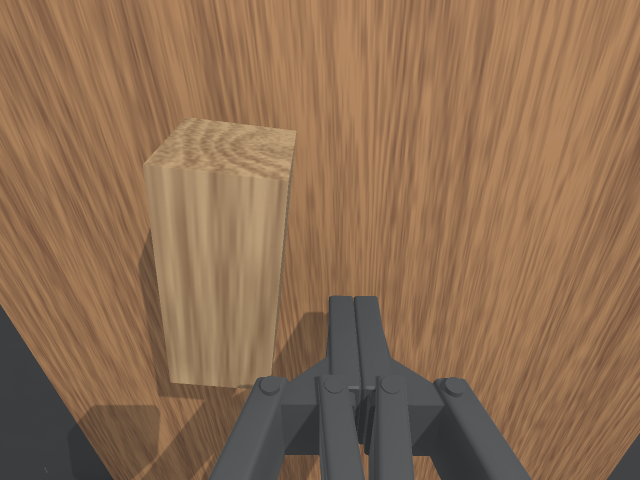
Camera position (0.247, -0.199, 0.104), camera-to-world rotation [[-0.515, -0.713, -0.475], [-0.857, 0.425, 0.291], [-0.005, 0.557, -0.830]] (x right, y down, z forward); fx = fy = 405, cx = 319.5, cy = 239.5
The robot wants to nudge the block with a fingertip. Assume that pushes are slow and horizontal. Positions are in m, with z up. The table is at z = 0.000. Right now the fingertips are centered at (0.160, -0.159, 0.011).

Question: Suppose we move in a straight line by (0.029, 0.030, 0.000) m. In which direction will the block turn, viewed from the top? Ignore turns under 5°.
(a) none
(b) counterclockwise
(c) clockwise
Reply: c

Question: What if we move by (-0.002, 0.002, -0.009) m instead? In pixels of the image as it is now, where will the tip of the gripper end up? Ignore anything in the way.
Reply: (346, 310)
